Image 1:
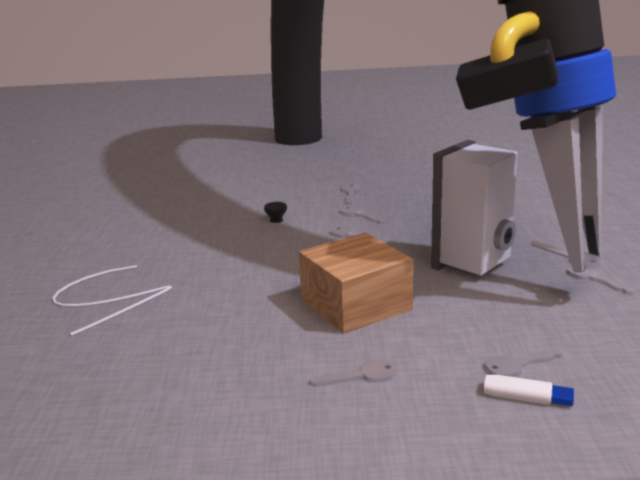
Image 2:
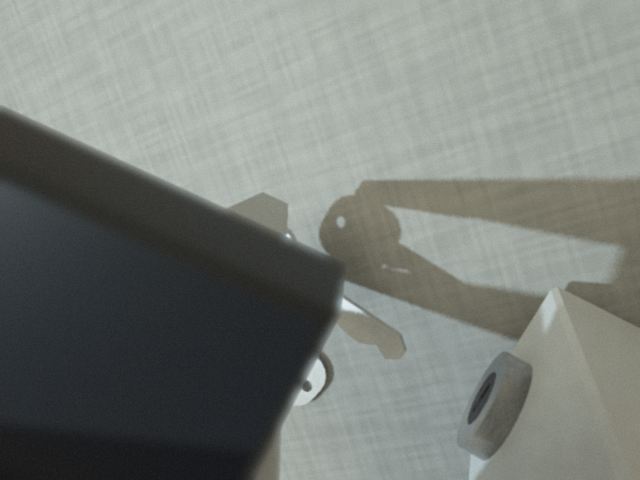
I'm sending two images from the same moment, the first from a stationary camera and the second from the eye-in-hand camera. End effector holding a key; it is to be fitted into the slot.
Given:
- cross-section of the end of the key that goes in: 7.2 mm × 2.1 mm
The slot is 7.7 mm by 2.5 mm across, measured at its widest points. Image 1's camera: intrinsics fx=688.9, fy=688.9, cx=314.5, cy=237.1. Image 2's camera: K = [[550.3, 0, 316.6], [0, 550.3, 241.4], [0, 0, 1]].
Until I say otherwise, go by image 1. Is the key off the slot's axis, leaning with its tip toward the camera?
no

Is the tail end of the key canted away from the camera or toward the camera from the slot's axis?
toward

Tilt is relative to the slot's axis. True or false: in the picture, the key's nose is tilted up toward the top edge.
True

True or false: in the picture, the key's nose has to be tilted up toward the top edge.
False

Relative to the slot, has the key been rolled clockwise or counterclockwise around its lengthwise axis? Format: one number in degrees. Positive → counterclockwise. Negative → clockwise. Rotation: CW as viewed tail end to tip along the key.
-0.2

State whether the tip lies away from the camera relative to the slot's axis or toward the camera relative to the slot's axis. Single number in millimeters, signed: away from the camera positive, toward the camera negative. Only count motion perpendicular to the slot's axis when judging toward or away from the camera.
0.1

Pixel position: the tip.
[531, 242]

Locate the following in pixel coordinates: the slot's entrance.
[508, 235]

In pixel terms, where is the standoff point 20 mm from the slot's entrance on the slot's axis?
[532, 242]

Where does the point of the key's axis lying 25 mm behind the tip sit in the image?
[561, 252]

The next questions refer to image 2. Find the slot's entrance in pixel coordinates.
[481, 398]

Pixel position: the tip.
[403, 354]

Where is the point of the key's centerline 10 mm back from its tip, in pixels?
[367, 329]

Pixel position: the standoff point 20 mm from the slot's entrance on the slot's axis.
[402, 353]

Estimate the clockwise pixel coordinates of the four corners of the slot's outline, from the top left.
[489, 382], [489, 387], [473, 413], [473, 408]

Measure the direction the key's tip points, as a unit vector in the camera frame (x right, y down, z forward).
[0.82, 0.54, -0.18]

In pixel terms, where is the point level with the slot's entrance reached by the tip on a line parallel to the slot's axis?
[481, 397]

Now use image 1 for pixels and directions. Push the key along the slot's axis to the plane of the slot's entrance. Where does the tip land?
[508, 235]

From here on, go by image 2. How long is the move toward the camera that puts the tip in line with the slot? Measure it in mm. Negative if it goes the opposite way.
0.2
